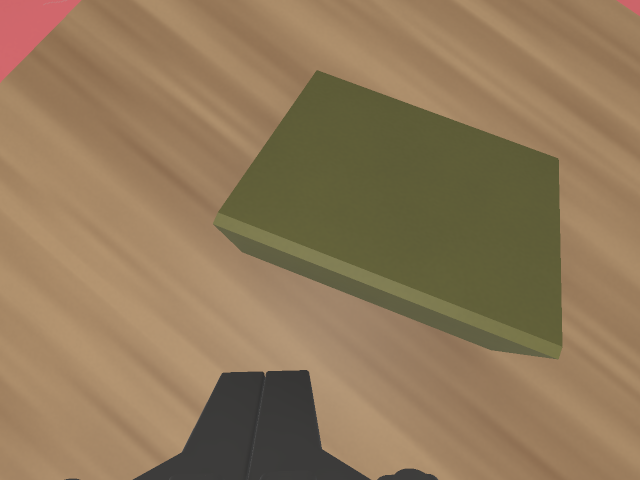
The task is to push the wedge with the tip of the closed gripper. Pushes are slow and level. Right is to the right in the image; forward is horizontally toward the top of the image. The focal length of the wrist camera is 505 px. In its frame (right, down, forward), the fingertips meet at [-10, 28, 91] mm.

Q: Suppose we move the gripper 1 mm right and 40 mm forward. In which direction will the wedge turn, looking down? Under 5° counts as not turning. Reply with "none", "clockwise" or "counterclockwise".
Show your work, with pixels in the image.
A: The push goes from [266, 395] to [276, 179].
In the image, it goes mostly up.
The center of mass is at [397, 222].
The push's line passes left of the center of mass.
Pushing up, left of the center of mass, turns it clockwise.
Answer: clockwise
